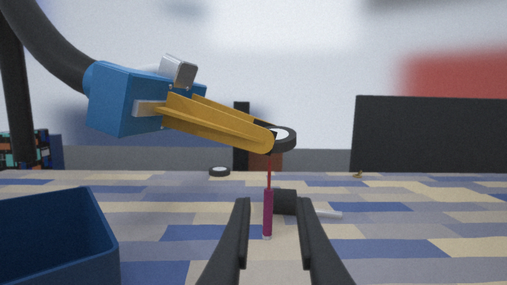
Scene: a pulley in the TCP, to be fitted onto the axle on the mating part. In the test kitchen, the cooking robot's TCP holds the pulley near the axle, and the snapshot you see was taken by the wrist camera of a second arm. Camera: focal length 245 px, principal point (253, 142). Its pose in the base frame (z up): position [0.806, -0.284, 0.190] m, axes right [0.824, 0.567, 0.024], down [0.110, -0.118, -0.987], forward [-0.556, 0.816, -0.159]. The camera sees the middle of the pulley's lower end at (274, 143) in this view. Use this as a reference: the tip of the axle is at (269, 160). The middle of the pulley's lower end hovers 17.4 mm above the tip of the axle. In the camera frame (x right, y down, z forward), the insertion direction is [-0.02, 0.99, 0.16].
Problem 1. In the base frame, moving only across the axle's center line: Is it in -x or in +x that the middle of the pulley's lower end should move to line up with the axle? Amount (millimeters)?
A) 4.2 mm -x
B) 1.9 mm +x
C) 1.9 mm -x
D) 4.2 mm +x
A
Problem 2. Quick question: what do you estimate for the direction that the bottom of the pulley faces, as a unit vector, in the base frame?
[-0.09, 0.27, -0.96]
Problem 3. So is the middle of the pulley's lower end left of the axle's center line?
No
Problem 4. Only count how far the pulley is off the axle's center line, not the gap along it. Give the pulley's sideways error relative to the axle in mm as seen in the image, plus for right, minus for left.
+4.4 mm
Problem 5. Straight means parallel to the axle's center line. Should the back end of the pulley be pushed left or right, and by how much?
Right, 3.2°
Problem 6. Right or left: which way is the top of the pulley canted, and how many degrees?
Left, 3.2 degrees
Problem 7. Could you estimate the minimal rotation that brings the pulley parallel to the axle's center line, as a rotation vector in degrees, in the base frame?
[-16, -5, 0]
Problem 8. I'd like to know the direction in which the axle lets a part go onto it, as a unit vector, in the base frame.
[0.00, 0.00, -1.00]
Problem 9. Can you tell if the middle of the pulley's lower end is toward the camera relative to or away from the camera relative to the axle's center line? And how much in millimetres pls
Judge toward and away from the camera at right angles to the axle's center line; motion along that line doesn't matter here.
Can't tell exactly from this view: probably between 11.0 mm toward and 8.0 mm away. A closer look or another angle would help.
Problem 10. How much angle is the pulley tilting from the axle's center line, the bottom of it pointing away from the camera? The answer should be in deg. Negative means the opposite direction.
16.5
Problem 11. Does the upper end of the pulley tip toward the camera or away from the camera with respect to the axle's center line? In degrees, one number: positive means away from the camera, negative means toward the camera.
-16.5
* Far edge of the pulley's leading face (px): (274, 135)
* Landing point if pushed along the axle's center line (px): (274, 160)
